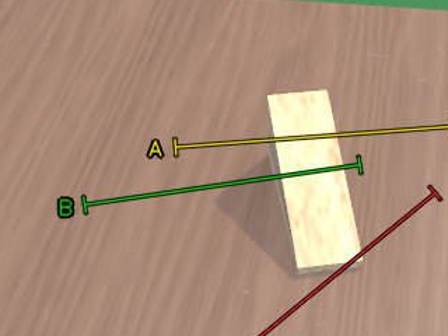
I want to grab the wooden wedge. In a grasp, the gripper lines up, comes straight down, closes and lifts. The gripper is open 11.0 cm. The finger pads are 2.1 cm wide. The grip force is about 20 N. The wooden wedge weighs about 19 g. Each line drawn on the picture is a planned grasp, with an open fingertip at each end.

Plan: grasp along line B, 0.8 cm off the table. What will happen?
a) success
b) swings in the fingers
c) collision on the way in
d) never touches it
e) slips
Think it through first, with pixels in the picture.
Open fingertips: (84, 204) and (359, 164)
Way in: clear.
The fingers overlap it by 1.7 cm from their tips.
Width at the pads: 2.4 cm
Once gripped, the pads press on it head-on.
Weight: about 19 g
Center of mass: (308, 170), 0.2 cm horizontally from the middle of where it's gripped
The pads can hold that.
Answer: a
